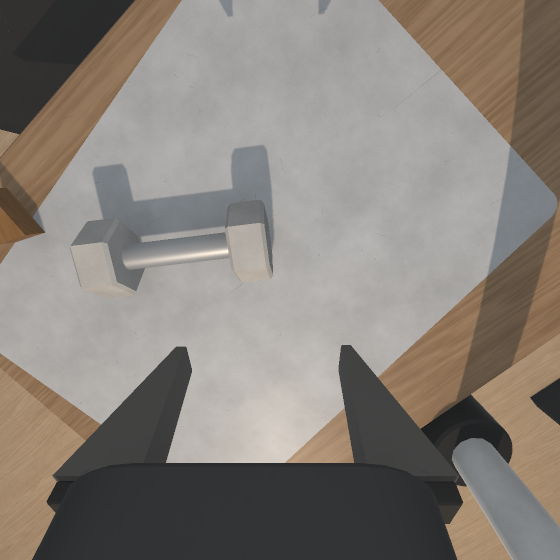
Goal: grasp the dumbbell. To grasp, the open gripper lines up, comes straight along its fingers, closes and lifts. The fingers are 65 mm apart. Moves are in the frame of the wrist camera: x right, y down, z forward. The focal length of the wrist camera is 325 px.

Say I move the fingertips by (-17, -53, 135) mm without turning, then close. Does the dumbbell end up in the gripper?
No.

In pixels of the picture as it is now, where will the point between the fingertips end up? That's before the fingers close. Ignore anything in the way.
(251, 256)

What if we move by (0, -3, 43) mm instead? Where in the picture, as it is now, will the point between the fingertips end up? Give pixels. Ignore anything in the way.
(267, 334)

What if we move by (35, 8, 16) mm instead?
(338, 367)

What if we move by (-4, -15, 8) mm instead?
(256, 319)

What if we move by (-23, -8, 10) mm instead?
(214, 336)

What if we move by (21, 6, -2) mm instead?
(312, 371)

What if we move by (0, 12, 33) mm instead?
(267, 365)

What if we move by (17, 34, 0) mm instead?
(304, 437)

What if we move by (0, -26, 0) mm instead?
(264, 297)
